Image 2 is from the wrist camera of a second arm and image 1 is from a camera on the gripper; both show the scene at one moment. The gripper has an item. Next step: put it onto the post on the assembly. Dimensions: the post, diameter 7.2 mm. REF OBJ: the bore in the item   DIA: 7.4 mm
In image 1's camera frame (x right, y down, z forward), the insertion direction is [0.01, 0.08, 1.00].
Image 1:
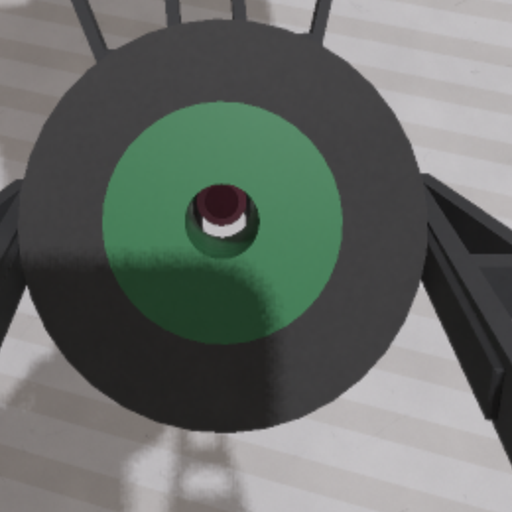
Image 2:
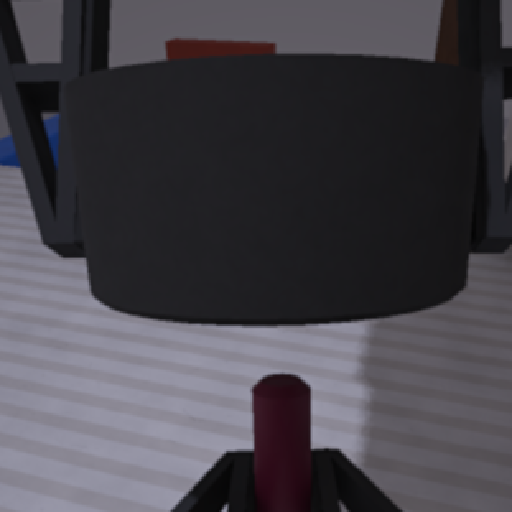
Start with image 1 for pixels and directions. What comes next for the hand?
It's lined up and straight, so guide it straight on.
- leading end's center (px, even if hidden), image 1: (221, 207)
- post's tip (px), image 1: (221, 201)
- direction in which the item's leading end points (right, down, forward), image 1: [0.01, 0.08, 1.00]
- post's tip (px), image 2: (281, 379)
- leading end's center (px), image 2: (278, 285)
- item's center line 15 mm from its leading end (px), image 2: (275, 141)
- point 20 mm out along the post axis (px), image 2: (277, 204)
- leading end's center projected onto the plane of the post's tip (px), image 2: (281, 379)
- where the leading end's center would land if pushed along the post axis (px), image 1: (221, 201)
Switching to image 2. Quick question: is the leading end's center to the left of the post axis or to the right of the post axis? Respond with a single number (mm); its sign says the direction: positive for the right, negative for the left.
0.0
